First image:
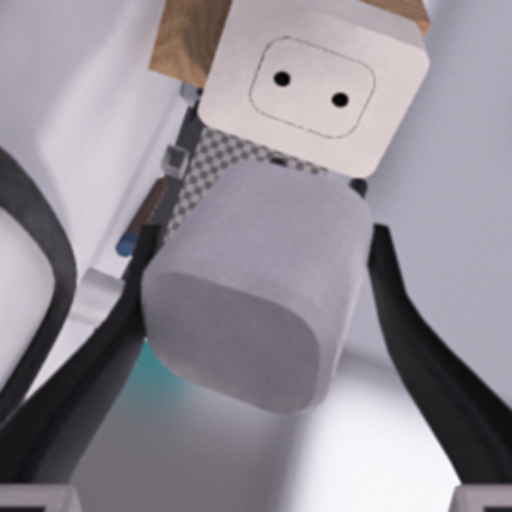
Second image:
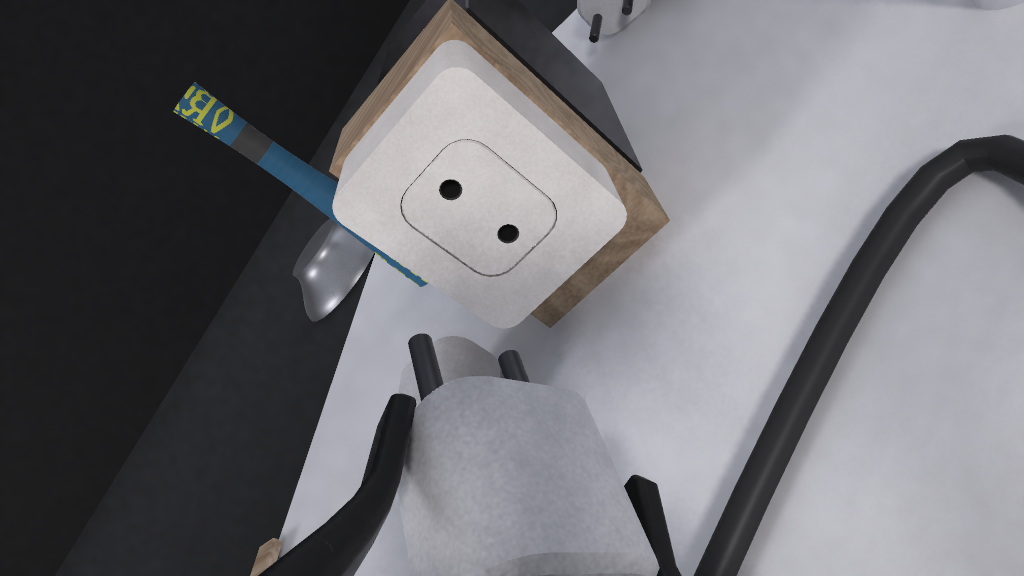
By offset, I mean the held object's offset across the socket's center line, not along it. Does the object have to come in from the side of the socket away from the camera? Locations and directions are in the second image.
Yes

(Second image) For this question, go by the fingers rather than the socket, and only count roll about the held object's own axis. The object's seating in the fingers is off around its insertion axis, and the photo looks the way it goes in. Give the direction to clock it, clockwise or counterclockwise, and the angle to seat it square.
counterclockwise, 4°

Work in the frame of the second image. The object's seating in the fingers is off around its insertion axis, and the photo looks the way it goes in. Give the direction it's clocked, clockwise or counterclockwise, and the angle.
clockwise, 4°

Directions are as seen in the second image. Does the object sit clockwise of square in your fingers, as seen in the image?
Yes

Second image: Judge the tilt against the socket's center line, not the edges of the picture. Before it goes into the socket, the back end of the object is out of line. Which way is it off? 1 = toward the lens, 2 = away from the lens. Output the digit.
2

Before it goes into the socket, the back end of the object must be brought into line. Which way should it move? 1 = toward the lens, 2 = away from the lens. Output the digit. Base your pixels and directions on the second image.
1

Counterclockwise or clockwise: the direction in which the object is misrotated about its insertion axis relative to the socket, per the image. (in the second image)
counterclockwise

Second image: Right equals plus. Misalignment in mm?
-5.5 mm

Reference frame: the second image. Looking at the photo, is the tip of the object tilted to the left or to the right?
To the left.

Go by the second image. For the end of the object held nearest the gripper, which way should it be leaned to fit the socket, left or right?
left

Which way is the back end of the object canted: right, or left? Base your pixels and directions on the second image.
It's canted right.
